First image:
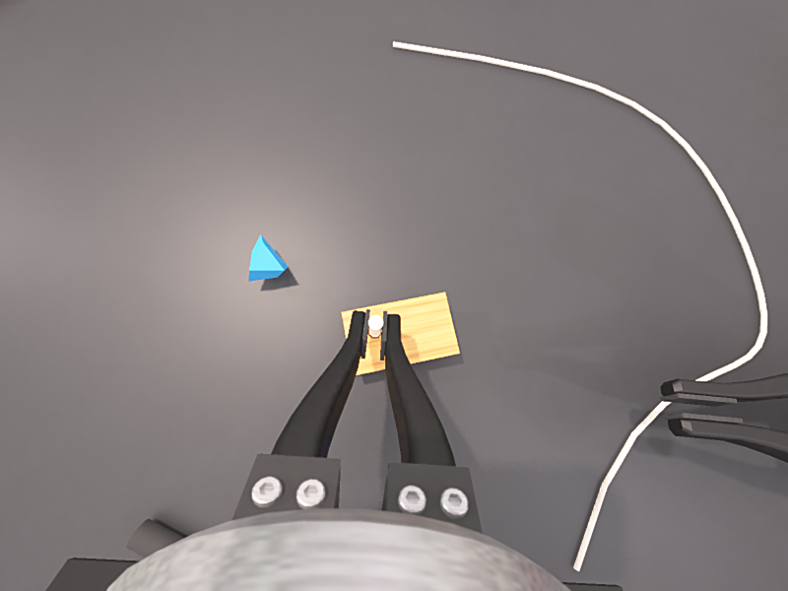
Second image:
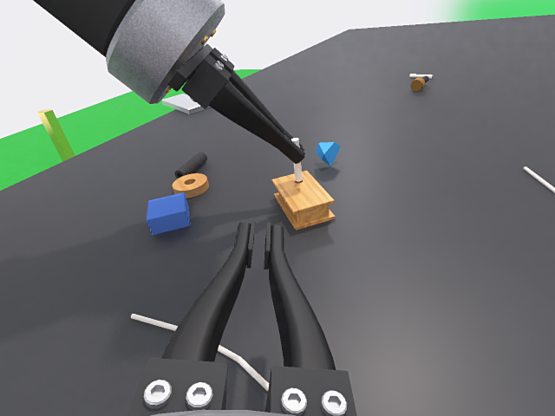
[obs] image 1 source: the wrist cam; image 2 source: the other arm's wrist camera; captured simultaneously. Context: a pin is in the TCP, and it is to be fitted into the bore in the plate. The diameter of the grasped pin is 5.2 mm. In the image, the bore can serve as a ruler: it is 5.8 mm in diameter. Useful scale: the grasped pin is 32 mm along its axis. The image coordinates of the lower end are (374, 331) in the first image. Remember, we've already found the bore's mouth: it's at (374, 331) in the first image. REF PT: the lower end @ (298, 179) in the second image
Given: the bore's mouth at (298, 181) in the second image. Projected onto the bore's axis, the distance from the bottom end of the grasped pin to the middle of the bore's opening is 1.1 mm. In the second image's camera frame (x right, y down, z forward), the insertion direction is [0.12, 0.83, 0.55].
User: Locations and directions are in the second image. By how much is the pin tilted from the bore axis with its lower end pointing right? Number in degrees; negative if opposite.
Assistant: 0
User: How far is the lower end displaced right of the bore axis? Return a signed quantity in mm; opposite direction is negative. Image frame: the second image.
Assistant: 0
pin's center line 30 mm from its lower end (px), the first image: (375, 323)
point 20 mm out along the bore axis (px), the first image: (375, 327)
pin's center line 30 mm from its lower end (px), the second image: (295, 141)
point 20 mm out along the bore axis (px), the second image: (296, 156)
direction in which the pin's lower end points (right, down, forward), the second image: [0.12, 0.83, 0.54]
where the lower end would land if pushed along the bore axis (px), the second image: (298, 181)
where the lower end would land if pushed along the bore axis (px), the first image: (374, 331)
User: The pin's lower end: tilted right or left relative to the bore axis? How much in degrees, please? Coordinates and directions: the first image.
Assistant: 0 deg
